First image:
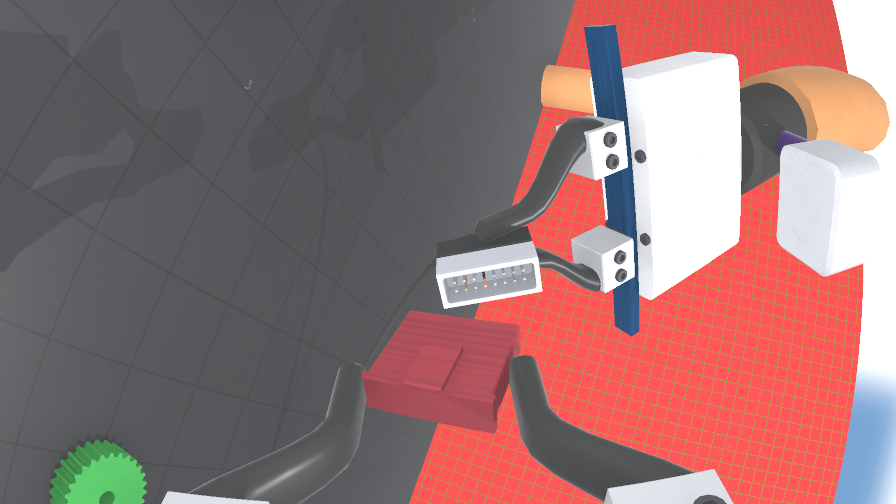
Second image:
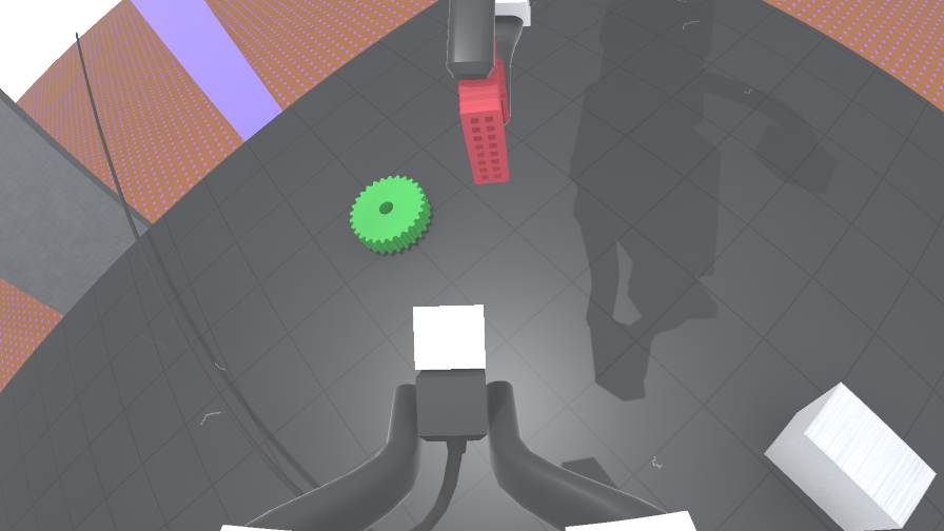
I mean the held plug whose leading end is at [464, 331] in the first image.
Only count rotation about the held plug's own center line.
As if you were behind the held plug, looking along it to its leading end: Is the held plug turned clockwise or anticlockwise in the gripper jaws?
anticlockwise

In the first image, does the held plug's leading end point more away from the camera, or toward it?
away

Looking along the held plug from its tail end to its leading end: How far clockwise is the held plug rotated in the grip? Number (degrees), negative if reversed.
-4.0

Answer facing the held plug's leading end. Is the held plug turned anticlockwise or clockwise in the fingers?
clockwise

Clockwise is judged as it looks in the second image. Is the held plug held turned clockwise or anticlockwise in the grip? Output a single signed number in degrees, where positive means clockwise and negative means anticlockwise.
+4.0
